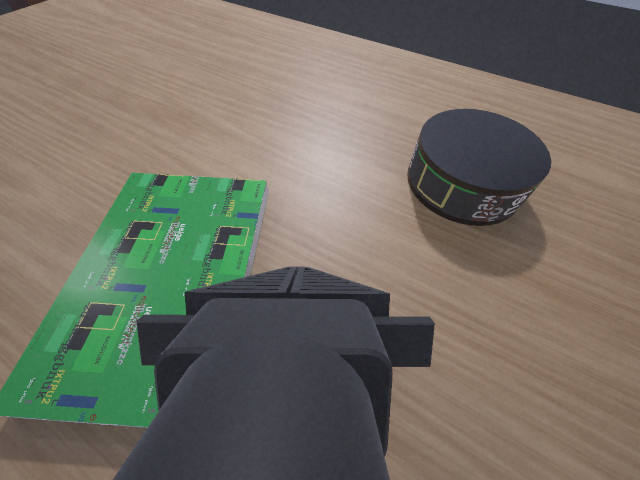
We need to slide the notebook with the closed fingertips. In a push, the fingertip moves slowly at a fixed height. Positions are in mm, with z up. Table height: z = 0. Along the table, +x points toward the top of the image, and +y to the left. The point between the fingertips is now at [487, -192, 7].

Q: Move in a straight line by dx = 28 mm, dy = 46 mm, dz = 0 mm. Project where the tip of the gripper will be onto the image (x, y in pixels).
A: [227, 239]

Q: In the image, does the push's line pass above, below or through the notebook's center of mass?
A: Above it

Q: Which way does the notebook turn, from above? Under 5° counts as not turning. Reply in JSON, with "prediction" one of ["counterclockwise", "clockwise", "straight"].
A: {"prediction": "counterclockwise"}
